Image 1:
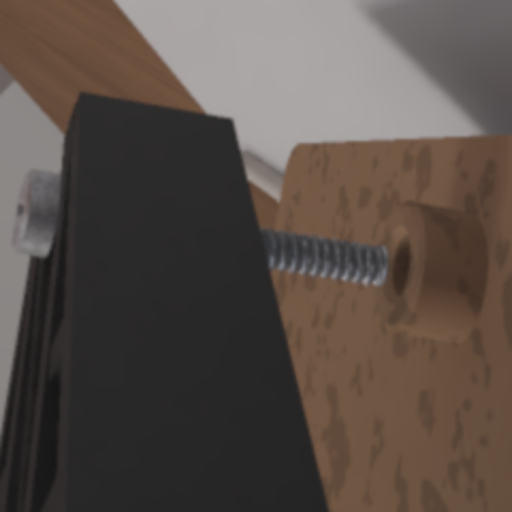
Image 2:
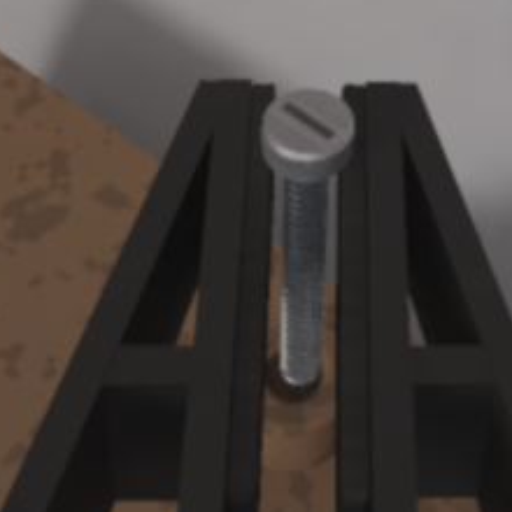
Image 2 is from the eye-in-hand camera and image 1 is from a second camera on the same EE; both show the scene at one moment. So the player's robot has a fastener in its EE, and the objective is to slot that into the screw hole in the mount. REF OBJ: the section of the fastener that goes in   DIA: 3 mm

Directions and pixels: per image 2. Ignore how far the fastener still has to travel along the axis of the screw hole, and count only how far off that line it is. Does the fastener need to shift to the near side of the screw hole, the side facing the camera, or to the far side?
far

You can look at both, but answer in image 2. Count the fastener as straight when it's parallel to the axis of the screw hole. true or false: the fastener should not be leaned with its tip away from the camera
true
